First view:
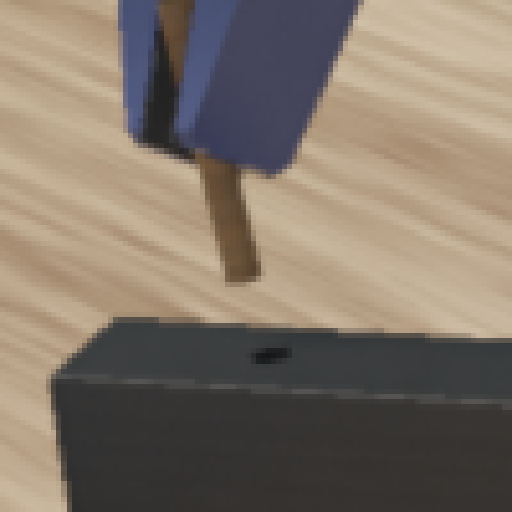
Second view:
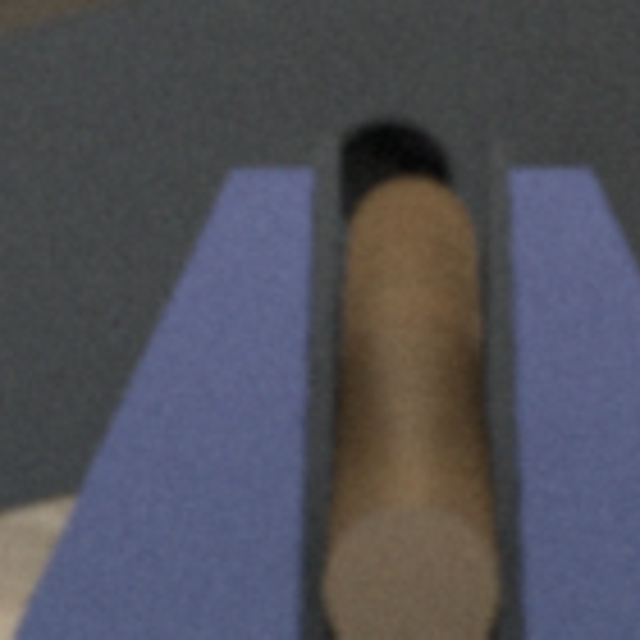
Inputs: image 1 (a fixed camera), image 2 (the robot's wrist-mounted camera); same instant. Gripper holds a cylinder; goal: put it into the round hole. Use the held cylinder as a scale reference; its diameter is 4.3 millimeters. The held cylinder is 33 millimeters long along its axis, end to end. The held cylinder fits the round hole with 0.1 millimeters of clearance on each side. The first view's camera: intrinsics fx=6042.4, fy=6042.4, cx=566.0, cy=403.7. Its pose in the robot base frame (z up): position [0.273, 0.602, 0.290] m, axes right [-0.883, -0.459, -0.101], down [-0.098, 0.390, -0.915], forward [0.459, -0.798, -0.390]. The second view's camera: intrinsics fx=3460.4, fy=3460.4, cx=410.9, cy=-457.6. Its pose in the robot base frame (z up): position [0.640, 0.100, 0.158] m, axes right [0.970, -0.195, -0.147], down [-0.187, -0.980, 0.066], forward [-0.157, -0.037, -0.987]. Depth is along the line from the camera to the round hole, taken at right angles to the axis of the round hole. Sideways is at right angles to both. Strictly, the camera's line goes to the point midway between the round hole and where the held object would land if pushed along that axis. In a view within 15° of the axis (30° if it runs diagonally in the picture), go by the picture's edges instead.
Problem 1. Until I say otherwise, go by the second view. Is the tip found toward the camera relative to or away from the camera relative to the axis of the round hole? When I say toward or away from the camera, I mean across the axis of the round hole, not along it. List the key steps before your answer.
The second view: tip at [411, 241], round hole at [388, 185]
The first view: tip at [244, 278], round hole at [271, 353]
Let g be the gap along the axis, d the offset away from the second view's camera, and s the offset to the right in the second view
s ≈ 1.7 mm
In the second view it looks 1.2 mm out along the axis: 0.29 g + 0.96 d - 0.02 s = 1.2
In the first view it looks 8.8 mm out along the axis: 0.93 g + 0.1 d + 0.36 s = 8.8
Solving: g = 9.0 mm, d = -1.4 mm
Answer: toward
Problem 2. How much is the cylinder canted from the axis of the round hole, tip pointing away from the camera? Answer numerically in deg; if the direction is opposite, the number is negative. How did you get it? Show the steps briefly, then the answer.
Tip at [411, 241]
30 mm back along its center line: [411, 547]
If it were straight, that would be at [239, 551]
The difference has a component of 88.7 px toward the camera
At about 37.45 px/mm, that's 88.7 / 37.45 = 2.4 mm
Its rear end leans asin(2.4 / 30) = 5° that way, so its tip points away from the camera
Answer: 5
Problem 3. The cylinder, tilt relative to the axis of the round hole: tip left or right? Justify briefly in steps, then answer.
Tip at [411, 241]
30 mm back along its center line: [411, 547]
If it were straight, that would be at [239, 551]
The difference has a component of 146.5 px right
At about 39.44 px/mm, that's 146.5 / 39.44 = 3.7 mm
Its rear end leans asin(3.7 / 30) = 7° that way, so its tip points left
Answer: left
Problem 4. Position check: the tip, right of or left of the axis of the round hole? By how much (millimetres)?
right, 1.7 mm
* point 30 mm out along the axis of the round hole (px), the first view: [238, 104]
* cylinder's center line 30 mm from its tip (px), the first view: [181, 25]
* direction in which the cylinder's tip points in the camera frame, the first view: [0.22, 0.93, 0.30]
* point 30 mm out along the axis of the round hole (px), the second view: [226, 450]
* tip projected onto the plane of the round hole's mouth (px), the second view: [447, 176]
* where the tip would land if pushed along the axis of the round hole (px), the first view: [254, 352]
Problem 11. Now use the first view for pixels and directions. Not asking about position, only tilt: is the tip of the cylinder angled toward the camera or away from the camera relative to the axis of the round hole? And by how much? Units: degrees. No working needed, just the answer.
toward, 6°
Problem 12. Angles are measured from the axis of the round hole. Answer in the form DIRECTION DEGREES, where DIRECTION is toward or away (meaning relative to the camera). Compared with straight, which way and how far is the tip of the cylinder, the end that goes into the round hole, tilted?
toward 6
